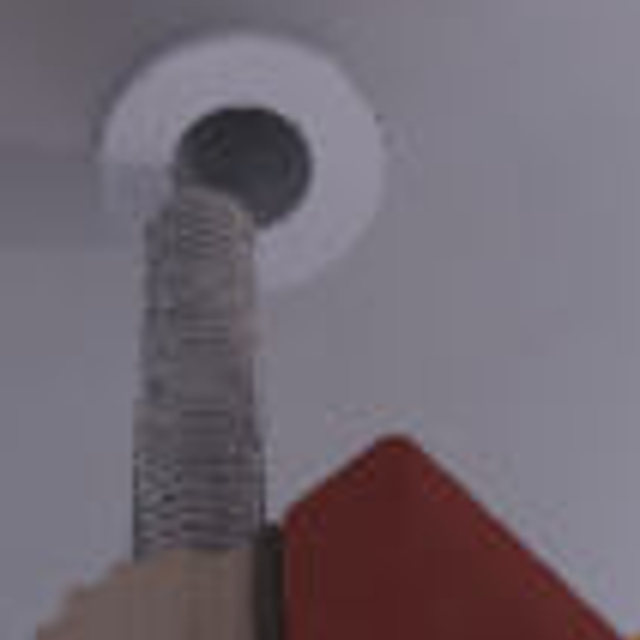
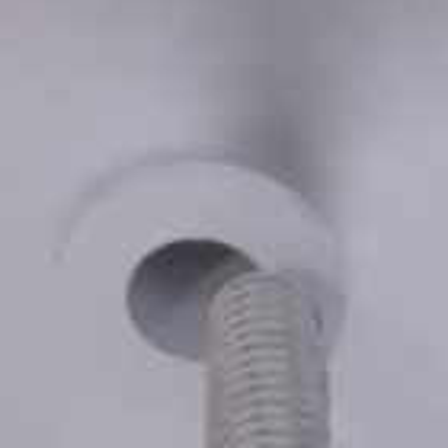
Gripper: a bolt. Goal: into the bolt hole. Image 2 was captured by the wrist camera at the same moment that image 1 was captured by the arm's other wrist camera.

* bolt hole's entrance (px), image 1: (241, 169)
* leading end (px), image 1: (200, 234)
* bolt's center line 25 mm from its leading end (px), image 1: (198, 564)
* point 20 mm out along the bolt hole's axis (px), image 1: (262, 390)
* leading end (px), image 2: (265, 318)
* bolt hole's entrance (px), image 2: (199, 300)
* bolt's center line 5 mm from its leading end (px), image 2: (267, 380)
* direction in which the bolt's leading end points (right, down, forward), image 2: [0.01, -0.33, 0.94]
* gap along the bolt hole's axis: 2.0 mm
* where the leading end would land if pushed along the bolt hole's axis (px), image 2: (267, 294)
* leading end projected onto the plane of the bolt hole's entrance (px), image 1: (198, 215)
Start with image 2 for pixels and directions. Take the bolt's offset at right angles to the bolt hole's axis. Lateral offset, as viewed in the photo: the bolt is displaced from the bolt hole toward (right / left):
Right
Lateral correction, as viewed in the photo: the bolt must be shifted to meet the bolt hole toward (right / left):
Left
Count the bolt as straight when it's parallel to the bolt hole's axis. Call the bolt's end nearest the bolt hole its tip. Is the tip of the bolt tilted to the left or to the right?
The tip is tilted to the left.
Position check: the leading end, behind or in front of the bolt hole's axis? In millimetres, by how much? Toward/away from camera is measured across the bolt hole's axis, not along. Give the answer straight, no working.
in front, 0.8 mm
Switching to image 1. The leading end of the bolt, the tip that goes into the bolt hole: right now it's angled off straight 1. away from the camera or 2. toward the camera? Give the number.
2
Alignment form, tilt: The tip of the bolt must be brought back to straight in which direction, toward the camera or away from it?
The tip must be brought back 2.7° away from the camera.
